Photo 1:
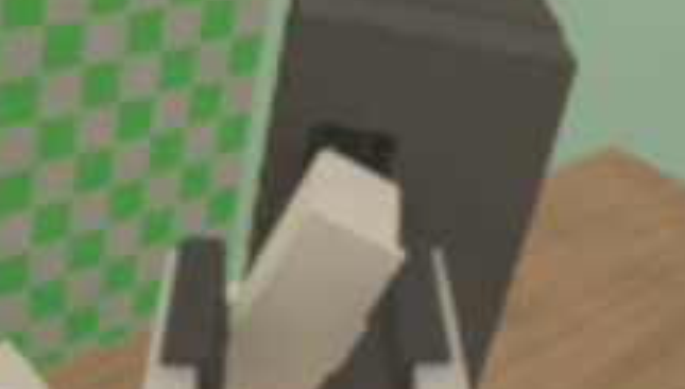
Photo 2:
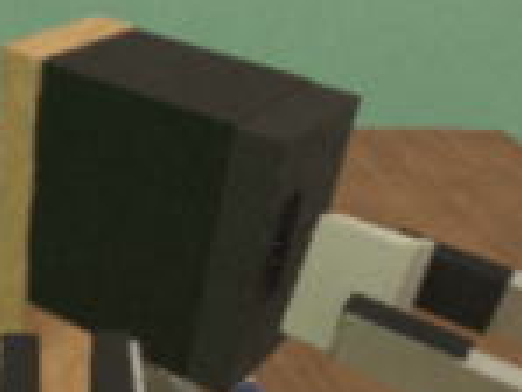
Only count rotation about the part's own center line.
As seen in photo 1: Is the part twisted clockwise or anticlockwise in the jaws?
clockwise
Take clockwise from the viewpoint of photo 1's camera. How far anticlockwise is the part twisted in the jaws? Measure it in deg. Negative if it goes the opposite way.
-28
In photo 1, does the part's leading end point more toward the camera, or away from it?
away
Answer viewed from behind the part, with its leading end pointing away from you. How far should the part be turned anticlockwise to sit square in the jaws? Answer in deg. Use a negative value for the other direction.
28
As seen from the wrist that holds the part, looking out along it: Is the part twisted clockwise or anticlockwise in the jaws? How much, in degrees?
clockwise, 28°
